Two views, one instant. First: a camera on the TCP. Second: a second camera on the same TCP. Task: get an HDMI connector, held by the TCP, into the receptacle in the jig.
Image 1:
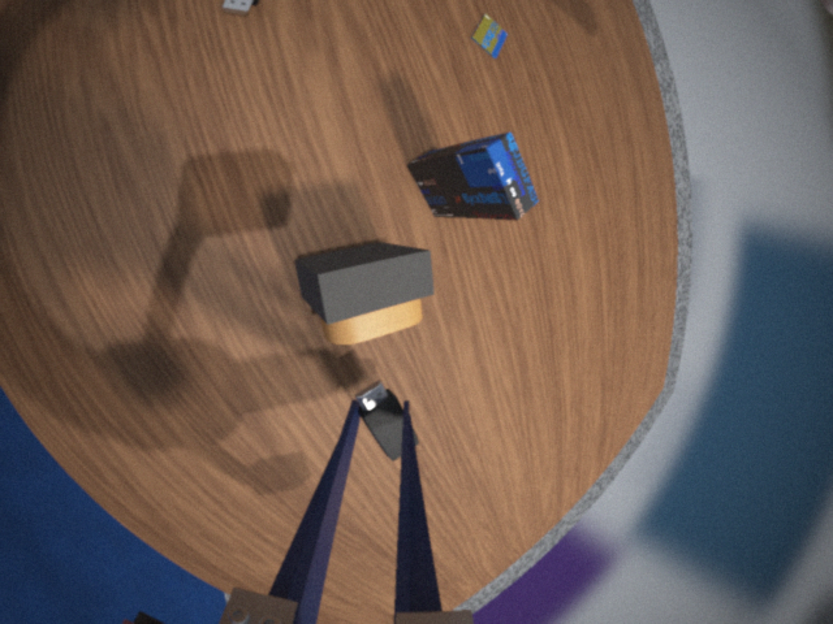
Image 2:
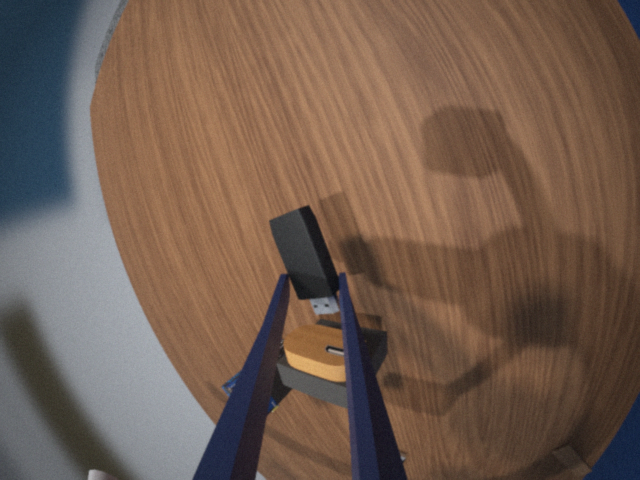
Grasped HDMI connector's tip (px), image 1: [368, 389]
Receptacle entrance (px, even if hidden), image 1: [354, 333]
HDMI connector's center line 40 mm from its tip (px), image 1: [398, 440]
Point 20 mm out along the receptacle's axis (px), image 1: [361, 372]
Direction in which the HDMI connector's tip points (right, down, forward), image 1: [-0.32, -0.84, -0.44]
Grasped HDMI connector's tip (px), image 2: [327, 311]
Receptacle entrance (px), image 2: [337, 351]
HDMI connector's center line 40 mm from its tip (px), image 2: [294, 228]
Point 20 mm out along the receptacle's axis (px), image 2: [333, 320]
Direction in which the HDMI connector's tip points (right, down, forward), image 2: [0.35, 0.93, 0.09]
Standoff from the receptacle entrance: 27.4 mm
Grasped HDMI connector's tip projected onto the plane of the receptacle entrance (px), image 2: [333, 355]
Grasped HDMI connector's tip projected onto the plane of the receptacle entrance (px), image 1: [358, 335]
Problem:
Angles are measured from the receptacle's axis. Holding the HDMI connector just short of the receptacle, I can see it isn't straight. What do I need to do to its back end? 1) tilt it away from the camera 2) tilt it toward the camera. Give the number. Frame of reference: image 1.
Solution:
2
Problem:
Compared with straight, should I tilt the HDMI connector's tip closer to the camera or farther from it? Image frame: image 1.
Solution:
Farther from the camera.
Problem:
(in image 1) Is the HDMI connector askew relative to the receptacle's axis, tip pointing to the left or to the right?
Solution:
Left
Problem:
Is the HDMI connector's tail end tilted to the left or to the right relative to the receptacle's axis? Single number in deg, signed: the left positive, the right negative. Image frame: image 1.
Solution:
-14
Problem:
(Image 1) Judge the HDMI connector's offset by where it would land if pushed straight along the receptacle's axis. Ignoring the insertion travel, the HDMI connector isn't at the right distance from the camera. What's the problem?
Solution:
It's too close to the camera.
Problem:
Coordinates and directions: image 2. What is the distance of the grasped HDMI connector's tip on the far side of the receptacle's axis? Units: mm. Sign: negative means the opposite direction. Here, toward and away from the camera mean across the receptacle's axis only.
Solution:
-3.1
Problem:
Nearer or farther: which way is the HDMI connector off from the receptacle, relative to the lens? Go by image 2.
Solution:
Nearer
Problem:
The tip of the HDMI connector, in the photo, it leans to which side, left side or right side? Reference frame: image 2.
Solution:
right
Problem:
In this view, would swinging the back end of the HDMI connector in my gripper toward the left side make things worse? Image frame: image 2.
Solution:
Yes
